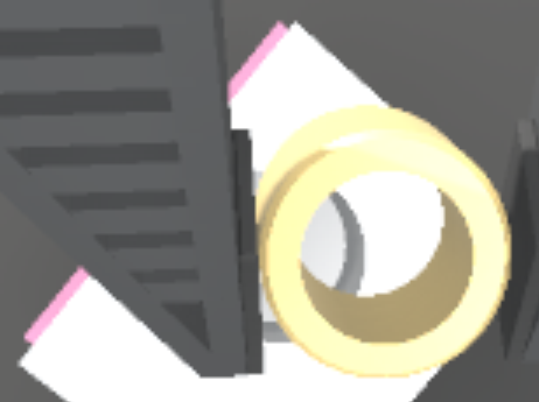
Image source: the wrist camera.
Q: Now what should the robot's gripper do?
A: Tilt the grasped spacer's tail end 8.8° toward the top of the picture, pivoting on its leading end. Shift the grasped spacer 6.7 mm left and 7.1 mm toward the bottom of the picture. Then push it straight in.
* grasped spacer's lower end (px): (366,220)
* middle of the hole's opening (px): (280,256)
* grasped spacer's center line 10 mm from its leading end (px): (376,239)
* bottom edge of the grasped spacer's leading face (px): (365,328)
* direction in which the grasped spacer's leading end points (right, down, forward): [-0.12, -0.37, 0.92]
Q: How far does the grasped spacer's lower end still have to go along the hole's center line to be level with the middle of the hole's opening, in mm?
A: Hard to tell when looking along the axis: probably 35 to 56 mm. A look from the side would settle it.
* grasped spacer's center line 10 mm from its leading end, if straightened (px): (378,224)
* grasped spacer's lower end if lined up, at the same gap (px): (305,286)
